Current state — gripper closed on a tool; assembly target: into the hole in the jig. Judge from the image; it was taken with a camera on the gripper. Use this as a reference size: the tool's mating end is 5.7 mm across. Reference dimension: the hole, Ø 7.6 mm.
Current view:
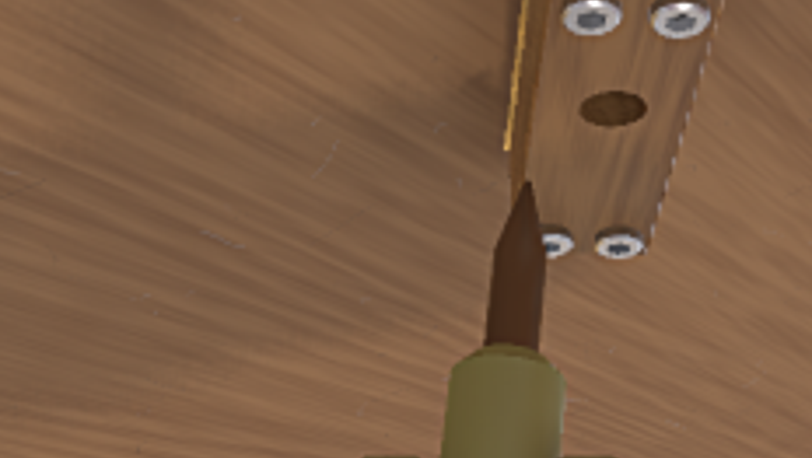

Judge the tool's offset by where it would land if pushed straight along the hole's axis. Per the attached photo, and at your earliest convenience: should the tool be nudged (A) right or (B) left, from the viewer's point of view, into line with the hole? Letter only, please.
A
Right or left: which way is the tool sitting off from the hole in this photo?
left
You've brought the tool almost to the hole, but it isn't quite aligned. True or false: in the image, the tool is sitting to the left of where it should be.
True
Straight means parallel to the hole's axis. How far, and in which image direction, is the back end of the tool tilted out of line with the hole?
5.7° to the left
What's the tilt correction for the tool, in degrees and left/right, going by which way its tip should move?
5.7° left
